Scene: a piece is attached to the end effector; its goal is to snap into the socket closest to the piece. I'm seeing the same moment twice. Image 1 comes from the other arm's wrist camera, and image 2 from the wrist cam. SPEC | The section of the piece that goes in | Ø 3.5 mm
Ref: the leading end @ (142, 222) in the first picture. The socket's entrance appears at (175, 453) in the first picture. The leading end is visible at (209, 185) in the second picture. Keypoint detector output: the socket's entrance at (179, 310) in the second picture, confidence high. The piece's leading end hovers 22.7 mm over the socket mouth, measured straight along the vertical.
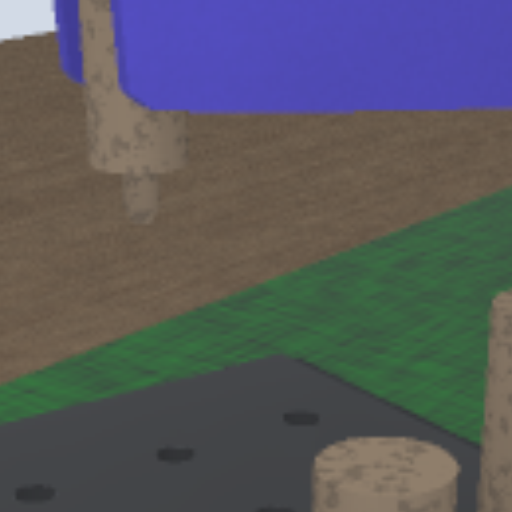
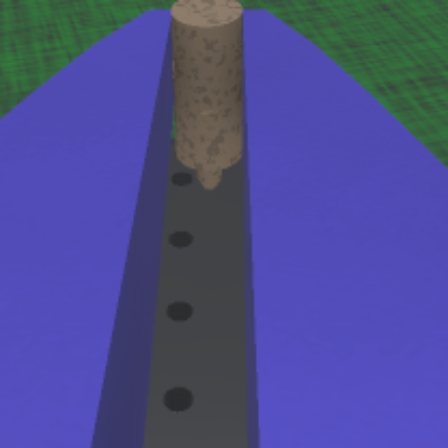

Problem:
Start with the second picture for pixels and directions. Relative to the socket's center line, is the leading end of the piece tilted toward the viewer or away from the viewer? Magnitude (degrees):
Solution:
1 deg toward

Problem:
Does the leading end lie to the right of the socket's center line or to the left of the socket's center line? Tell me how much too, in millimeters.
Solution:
4.6 mm right

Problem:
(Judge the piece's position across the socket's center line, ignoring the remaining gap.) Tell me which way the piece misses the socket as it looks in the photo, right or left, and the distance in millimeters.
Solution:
Right, 4.6 millimeters
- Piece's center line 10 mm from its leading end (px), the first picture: (137, 116)
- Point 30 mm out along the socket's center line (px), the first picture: (165, 155)
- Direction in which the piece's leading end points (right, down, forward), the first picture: [-0.01, 0.85, 0.52]
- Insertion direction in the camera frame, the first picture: [-0.01, 0.86, 0.50]
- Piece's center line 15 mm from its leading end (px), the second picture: (208, 94)
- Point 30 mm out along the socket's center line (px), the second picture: (176, 143)
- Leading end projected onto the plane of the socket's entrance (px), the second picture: (210, 310)
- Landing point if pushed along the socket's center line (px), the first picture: (151, 438)
